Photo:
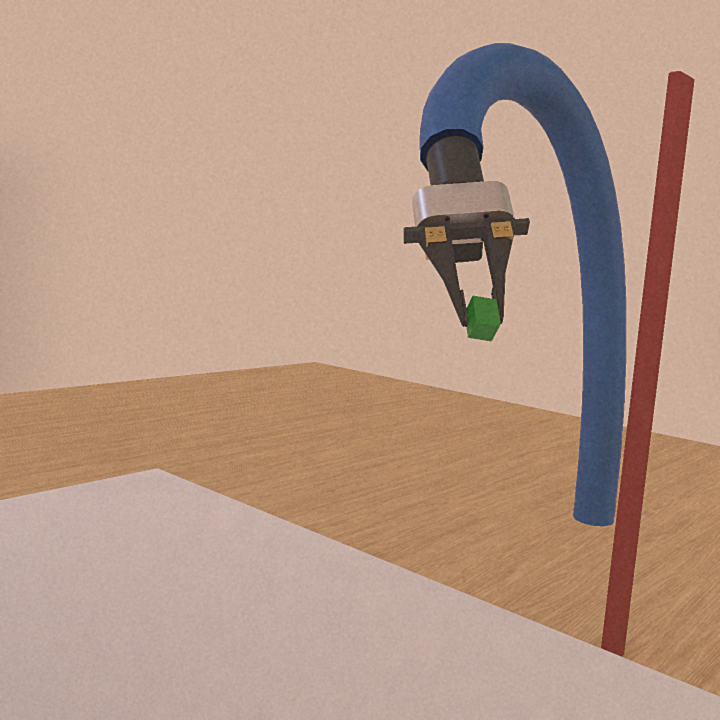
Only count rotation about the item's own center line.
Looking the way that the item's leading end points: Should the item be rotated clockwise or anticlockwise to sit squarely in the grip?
Clockwise
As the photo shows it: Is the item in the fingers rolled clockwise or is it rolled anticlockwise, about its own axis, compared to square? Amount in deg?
Clockwise, 16.0°
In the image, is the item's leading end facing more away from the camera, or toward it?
Toward
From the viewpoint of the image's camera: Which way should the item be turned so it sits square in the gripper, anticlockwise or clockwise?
Anticlockwise
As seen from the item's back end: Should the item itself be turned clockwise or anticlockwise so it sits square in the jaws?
Clockwise
